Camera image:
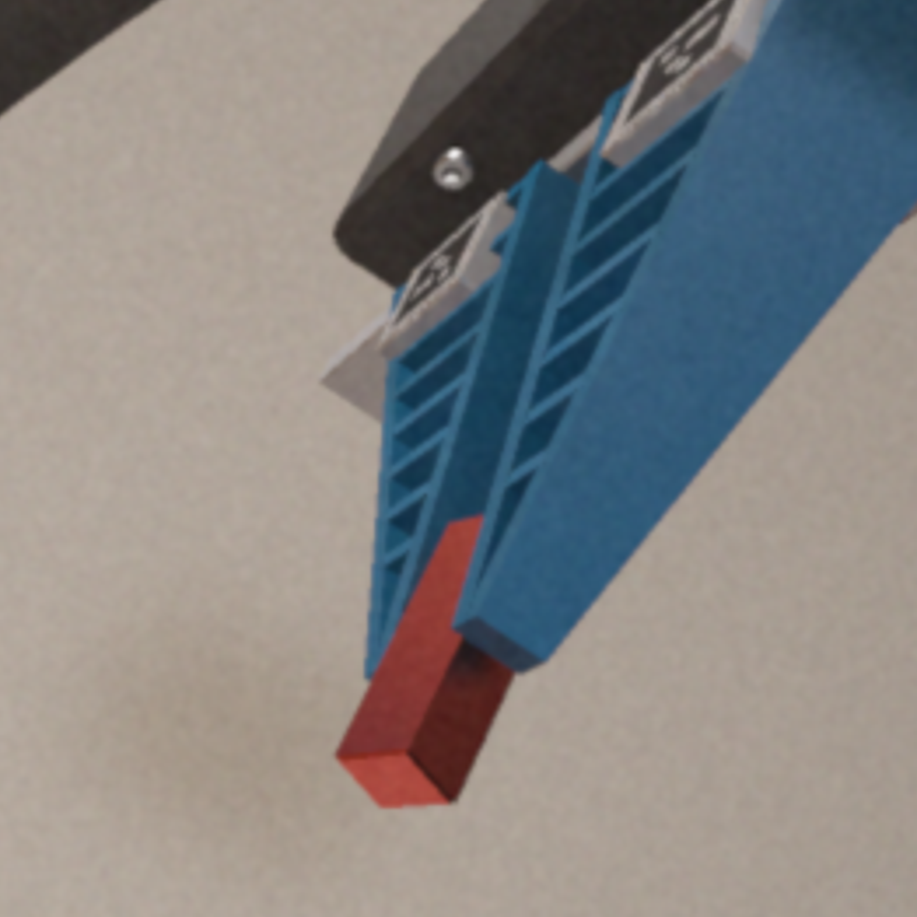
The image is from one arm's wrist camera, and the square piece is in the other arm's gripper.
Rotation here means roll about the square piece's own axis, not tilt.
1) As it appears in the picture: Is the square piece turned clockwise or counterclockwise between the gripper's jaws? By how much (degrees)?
19.4° clockwise
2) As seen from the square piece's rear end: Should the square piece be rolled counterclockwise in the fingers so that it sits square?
No
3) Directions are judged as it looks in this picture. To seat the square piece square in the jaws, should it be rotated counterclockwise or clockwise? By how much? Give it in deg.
19.4° counterclockwise
